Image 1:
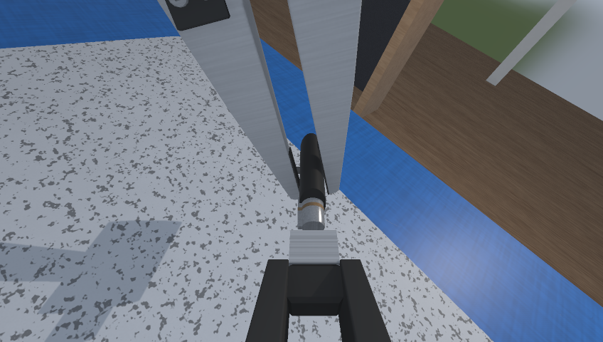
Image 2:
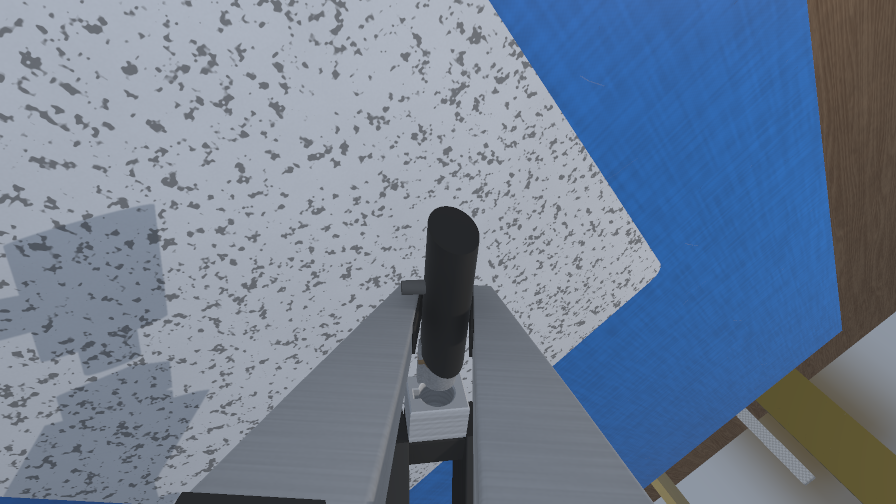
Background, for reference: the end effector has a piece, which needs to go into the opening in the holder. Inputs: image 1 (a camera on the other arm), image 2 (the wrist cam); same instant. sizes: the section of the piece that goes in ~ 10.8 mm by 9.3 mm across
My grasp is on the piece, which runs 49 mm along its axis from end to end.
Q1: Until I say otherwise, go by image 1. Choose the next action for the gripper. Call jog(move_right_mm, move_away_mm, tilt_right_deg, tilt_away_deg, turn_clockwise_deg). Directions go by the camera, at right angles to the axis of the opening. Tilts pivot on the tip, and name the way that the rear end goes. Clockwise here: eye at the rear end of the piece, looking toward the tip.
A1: jog(-0.2, 0.0, 0, 1, 0)
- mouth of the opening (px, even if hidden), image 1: (312, 239)
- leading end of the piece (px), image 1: (313, 227)
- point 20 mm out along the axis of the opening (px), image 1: (311, 198)
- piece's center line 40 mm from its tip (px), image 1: (311, 159)
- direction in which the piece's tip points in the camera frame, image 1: [0.00, 0.68, -0.73]
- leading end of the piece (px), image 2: (438, 378)
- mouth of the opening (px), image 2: (436, 391)
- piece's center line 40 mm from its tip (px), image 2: (450, 260)
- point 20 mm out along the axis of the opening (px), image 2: (441, 339)
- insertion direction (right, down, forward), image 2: [-0.08, 0.84, 0.54]
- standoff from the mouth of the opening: 5.2 mm
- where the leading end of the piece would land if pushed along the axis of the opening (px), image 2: (437, 391)
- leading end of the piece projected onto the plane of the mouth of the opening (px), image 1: (313, 239)
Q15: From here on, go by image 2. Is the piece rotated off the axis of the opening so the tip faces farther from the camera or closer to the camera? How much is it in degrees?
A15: farther, 0.6°
